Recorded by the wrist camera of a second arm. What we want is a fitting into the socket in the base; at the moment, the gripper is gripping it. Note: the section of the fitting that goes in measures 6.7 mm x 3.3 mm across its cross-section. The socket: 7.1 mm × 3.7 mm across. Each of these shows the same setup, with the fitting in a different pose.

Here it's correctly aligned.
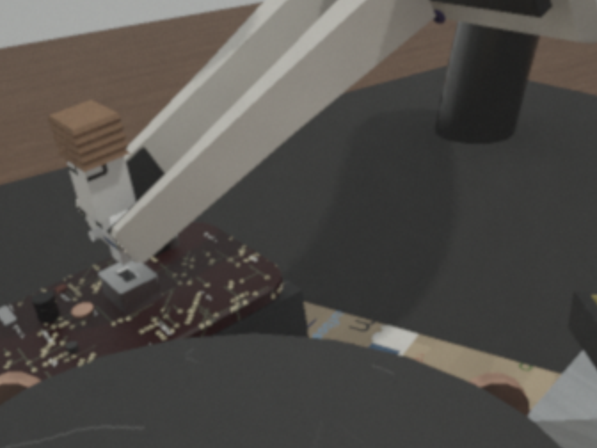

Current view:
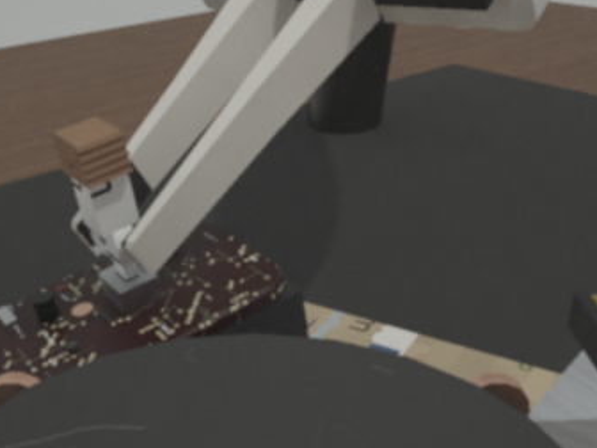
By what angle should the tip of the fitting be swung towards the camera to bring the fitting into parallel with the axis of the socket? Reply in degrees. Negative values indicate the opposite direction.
0

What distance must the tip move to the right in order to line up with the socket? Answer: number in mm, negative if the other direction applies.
0

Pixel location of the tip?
[126, 273]

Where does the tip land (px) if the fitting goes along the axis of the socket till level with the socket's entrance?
[126, 274]

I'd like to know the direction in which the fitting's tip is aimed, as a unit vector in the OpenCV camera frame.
[0.16, 0.88, 0.45]

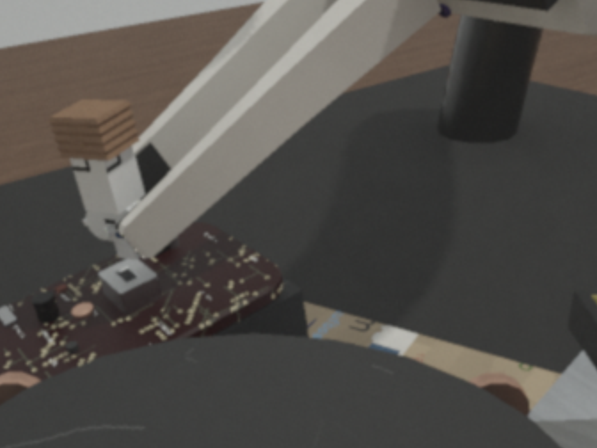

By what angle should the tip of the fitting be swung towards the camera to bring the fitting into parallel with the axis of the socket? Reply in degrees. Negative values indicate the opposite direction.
-3

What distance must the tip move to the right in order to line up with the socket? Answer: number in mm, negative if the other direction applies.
-2

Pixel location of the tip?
[131, 256]

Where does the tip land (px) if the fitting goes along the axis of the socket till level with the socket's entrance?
[135, 272]

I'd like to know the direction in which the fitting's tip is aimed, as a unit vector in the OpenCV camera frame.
[0.18, 0.89, 0.41]

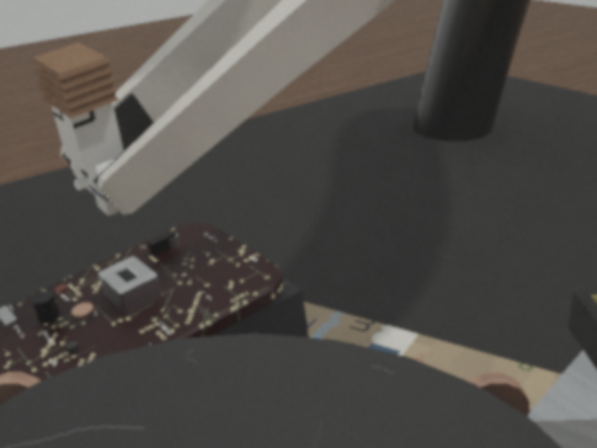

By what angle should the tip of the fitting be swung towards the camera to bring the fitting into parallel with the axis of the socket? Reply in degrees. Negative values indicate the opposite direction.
4

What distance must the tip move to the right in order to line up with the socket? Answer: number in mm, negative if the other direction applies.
0

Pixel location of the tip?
[108, 209]

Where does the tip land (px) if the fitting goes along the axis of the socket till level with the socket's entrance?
[126, 274]

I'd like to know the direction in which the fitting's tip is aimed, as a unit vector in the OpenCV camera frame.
[0.12, 0.85, 0.51]

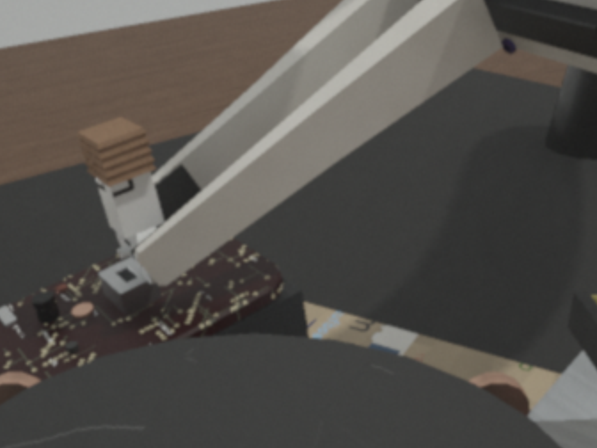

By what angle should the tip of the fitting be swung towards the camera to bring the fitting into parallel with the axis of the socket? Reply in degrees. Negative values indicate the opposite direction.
-5

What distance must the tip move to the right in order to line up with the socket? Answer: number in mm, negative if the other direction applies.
-7

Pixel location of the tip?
[152, 278]

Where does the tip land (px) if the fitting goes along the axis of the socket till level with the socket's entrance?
[153, 280]

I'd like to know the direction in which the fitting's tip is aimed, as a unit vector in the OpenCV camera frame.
[0.20, 0.90, 0.38]

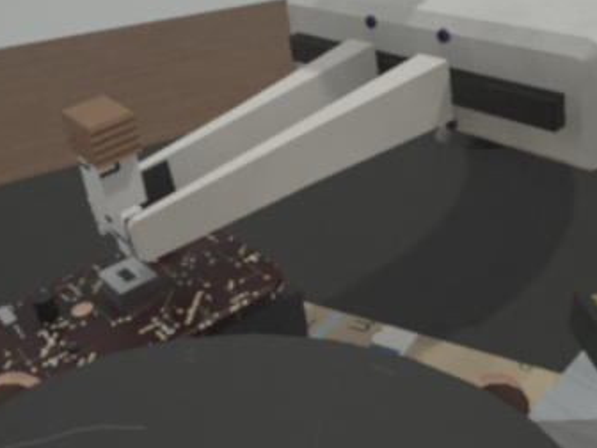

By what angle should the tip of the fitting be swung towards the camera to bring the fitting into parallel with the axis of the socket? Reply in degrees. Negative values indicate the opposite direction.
4

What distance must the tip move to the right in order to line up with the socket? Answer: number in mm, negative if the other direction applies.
-3

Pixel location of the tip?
[130, 252]

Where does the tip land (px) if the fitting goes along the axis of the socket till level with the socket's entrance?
[134, 267]

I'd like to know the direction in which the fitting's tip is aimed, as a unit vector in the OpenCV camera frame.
[0.12, 0.86, 0.50]

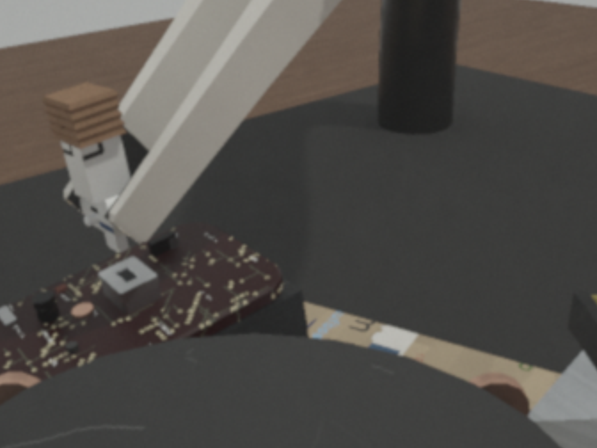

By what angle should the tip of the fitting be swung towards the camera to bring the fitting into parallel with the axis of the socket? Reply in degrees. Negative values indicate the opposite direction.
-5

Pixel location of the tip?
[118, 248]

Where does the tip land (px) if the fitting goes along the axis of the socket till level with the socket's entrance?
[127, 280]

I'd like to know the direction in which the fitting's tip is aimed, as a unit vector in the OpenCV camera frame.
[0.17, 0.91, 0.38]
